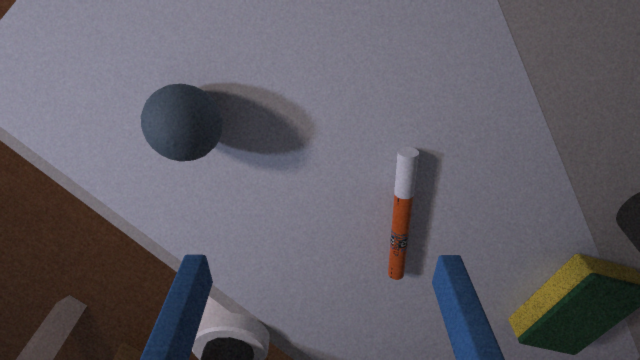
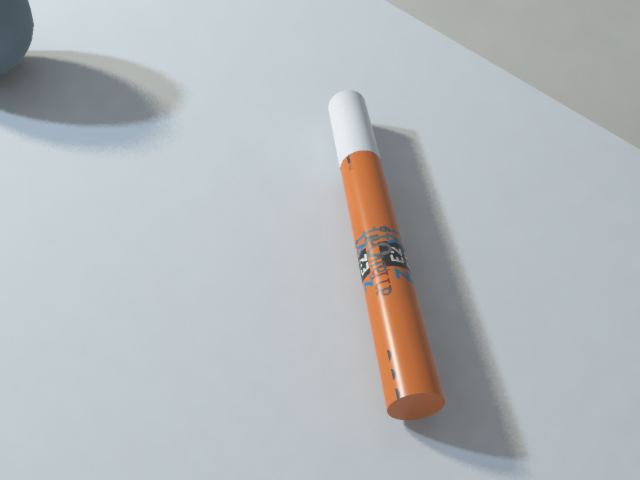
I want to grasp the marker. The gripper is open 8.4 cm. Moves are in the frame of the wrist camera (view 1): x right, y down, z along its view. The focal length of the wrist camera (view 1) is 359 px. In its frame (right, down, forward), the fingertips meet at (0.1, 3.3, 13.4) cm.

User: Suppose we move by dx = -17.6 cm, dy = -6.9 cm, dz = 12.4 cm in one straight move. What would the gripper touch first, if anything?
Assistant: The ball
